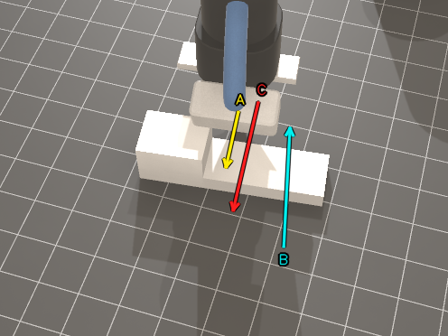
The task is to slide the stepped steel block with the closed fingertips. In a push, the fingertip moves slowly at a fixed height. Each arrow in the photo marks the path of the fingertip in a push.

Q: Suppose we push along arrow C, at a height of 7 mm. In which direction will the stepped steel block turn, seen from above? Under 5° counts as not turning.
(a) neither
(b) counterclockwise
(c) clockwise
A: c
